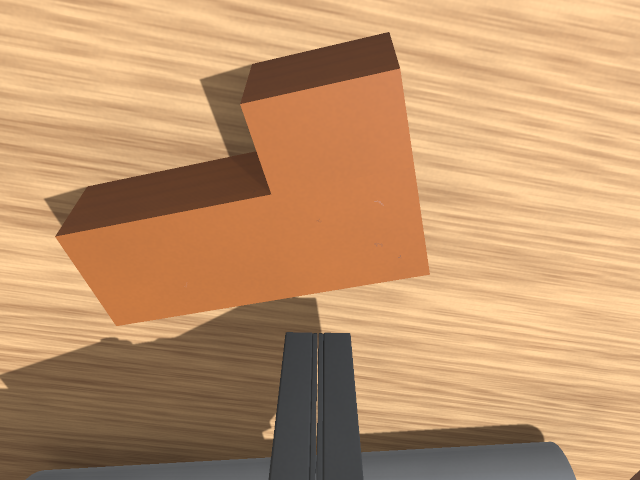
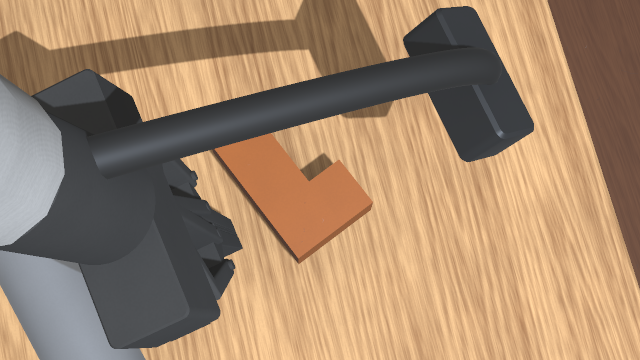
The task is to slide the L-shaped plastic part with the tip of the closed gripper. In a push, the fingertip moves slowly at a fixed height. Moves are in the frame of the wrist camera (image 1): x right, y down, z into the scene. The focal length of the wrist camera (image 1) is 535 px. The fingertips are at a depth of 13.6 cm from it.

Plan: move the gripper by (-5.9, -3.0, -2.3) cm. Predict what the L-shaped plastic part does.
It slides, and turns clockwise by about 35° (seen from above).
